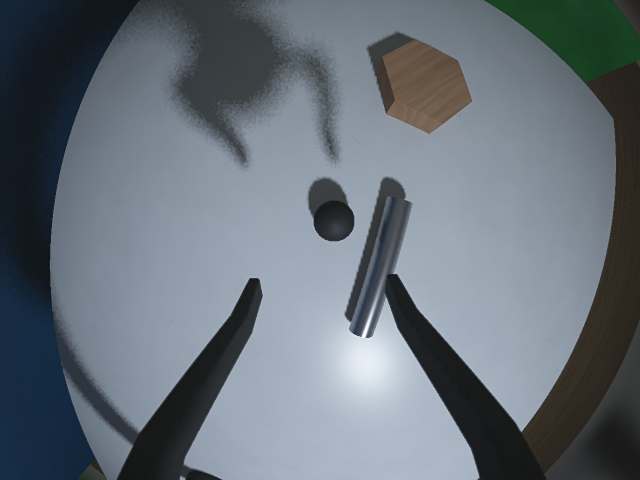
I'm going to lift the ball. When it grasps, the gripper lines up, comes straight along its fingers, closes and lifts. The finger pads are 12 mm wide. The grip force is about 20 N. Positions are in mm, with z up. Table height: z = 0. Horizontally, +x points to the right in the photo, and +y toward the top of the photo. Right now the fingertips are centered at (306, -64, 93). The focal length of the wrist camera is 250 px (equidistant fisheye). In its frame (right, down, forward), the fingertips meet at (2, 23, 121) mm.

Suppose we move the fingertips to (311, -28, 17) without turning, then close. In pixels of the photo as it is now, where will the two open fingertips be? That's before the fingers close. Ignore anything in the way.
(288, 215) and (368, 212)

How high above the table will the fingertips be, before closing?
17 mm

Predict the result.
It's held firmly, and lifts cleanly.
